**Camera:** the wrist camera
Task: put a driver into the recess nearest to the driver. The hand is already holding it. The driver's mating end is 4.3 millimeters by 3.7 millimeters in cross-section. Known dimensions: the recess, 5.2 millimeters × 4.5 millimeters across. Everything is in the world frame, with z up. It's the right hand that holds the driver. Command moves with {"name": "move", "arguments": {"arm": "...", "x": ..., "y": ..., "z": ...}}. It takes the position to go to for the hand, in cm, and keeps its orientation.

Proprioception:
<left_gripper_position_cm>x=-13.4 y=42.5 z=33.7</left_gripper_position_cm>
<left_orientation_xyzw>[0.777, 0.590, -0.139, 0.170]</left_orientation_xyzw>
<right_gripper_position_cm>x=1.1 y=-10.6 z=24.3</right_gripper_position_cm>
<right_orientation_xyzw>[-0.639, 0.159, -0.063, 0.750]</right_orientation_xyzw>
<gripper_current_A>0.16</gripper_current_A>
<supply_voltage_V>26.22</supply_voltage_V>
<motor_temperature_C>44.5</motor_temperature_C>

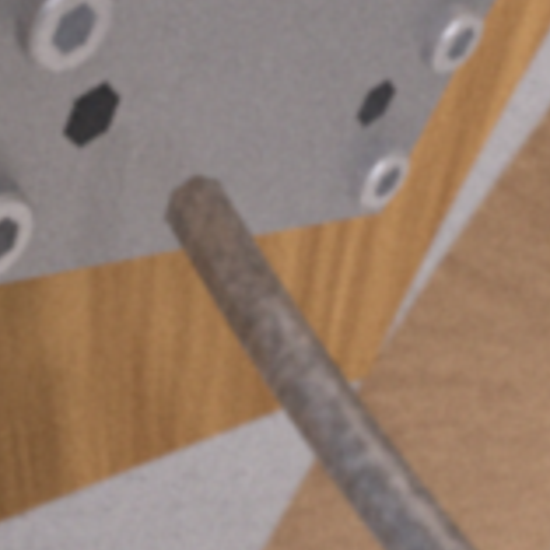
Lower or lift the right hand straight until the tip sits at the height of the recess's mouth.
{"name": "move", "arguments": {"arm": "right", "x": 1.1, "y": -10.6, "z": 23.3}}

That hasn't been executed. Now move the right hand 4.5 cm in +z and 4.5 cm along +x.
{"name": "move", "arguments": {"arm": "right", "x": 5.6, "y": -10.6, "z": 28.8}}
